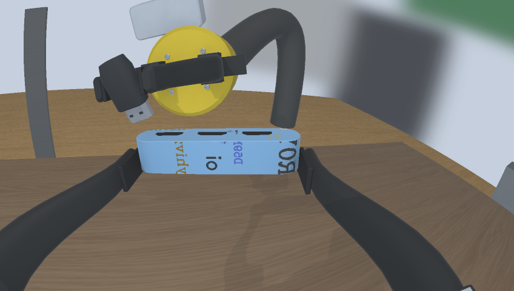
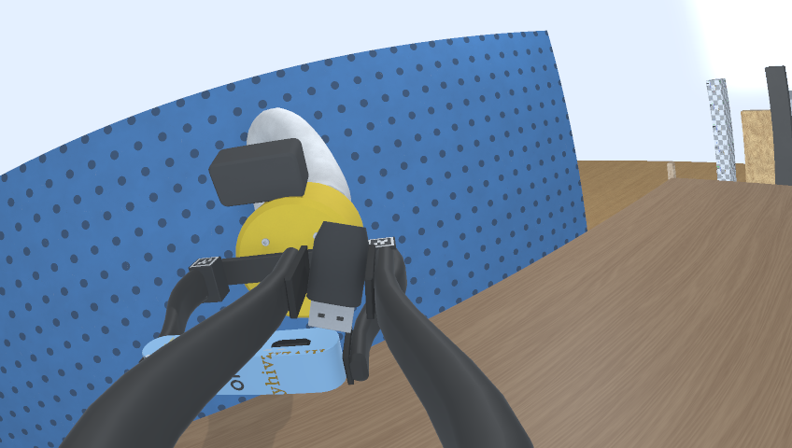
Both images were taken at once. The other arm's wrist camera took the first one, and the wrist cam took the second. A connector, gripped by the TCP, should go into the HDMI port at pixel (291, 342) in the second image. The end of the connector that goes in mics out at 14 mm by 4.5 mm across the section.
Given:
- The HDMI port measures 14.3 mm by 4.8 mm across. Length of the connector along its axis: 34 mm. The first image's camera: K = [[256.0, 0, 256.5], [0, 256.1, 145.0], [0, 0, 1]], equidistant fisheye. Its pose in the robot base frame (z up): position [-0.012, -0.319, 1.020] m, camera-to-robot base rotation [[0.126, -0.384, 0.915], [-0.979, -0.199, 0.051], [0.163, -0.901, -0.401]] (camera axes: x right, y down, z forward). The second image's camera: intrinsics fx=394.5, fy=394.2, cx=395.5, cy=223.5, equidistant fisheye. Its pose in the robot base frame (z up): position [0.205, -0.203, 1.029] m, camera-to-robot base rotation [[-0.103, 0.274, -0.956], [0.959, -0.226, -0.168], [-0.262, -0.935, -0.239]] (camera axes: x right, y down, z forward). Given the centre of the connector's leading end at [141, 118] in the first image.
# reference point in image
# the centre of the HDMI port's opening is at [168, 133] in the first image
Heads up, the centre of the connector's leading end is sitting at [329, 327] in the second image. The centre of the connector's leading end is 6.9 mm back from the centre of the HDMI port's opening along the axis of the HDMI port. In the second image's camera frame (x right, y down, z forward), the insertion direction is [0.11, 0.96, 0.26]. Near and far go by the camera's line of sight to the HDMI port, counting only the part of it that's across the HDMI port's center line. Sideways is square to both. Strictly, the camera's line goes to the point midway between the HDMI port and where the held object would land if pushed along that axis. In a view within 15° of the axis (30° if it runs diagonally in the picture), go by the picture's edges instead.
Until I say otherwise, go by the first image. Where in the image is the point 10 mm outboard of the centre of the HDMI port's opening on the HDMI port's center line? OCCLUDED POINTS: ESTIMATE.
[166, 114]
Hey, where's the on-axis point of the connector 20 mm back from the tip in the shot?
[123, 85]
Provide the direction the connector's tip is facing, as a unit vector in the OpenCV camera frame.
[0.25, 0.75, 0.61]
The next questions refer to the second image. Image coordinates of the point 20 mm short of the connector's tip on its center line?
[338, 268]
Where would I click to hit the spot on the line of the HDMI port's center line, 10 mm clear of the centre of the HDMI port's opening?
[284, 318]
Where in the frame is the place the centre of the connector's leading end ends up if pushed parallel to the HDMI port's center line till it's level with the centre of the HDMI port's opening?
[333, 345]
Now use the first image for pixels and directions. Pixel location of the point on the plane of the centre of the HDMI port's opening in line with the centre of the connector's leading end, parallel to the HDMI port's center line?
[143, 131]
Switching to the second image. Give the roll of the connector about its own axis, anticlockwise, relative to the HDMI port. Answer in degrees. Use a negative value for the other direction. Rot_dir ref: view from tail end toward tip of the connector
-2
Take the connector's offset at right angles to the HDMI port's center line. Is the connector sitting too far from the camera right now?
No
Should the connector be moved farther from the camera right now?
Yes
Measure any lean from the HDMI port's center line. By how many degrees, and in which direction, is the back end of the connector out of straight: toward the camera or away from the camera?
11°, away from the camera
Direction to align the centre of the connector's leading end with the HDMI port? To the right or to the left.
Left
